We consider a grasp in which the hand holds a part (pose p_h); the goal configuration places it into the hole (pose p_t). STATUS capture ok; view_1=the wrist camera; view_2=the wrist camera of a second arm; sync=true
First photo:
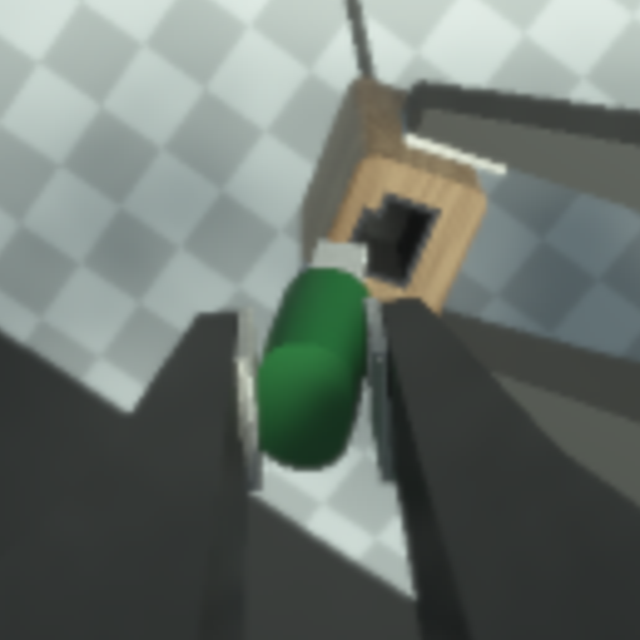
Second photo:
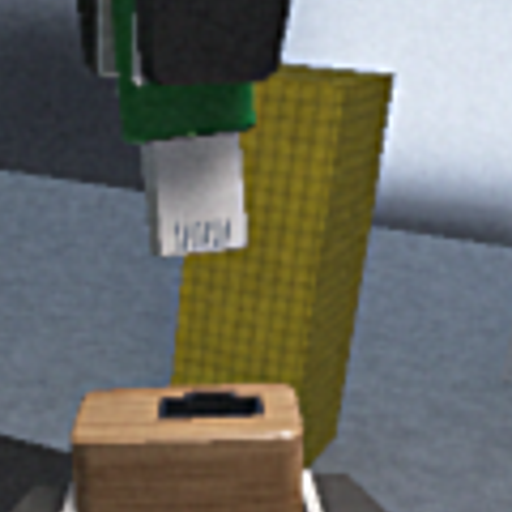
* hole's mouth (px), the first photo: (396,241)
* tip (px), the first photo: (340,280)
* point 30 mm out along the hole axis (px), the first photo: (410,329)
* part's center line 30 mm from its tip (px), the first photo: (310,384)
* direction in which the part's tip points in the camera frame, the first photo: [0.23, -0.41, 0.88]
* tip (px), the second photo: (197,251)
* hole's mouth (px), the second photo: (210,407)
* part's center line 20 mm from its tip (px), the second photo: (186,97)
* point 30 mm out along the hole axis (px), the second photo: (202,179)
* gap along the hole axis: 19.2 mm
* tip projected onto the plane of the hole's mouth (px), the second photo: (202,386)
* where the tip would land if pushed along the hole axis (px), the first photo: (337,228)
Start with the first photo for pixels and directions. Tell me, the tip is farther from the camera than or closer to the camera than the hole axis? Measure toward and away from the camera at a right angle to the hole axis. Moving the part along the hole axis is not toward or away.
closer
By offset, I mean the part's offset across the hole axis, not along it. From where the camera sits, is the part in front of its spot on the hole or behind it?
in front
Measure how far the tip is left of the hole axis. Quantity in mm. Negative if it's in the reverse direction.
8.6
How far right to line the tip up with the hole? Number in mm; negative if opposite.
8.6
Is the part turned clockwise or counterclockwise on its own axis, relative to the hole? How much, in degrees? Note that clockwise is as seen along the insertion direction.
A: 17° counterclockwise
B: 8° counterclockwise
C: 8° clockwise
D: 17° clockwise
A
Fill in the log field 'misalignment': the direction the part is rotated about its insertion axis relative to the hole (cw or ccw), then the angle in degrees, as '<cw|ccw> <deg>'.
ccw 17
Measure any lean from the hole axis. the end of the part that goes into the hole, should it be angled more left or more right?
left
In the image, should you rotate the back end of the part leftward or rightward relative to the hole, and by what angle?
Rightward, 8°
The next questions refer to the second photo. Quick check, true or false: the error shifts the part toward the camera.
False
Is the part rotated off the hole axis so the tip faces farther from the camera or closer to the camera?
closer
